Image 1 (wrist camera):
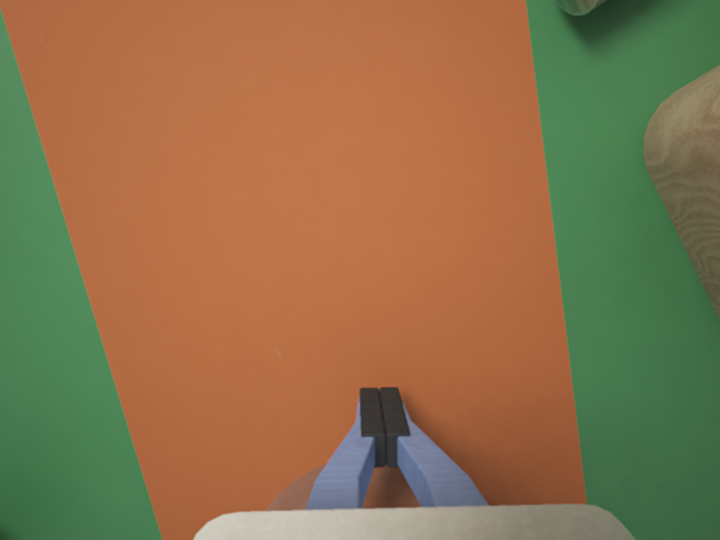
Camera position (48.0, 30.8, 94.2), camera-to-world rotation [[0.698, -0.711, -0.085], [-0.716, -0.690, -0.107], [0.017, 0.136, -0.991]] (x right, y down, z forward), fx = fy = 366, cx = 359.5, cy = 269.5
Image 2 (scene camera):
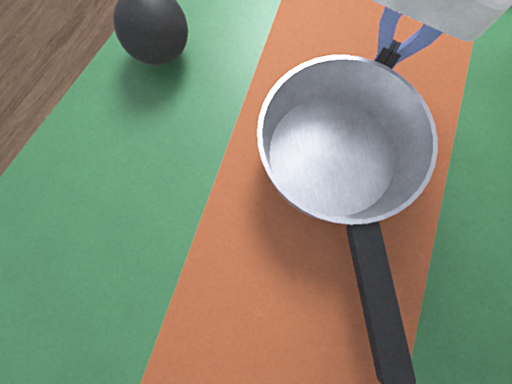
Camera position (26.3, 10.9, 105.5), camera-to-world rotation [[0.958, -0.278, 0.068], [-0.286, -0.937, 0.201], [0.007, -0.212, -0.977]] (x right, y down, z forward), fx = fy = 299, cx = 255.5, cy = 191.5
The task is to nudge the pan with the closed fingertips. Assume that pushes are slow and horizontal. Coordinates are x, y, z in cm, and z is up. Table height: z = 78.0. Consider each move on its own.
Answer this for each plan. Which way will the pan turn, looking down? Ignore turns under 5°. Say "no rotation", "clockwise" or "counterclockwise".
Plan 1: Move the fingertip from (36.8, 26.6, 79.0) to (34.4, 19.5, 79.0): counterclockwise
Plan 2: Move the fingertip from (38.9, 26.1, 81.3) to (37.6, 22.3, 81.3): no rotation
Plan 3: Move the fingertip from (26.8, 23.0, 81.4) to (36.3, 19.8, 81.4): clockwise
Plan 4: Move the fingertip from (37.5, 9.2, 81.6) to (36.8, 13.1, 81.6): no rotation
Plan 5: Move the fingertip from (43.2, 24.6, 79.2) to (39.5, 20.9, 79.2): no rotation
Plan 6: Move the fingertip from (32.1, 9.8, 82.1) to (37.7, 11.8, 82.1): counterclockwise
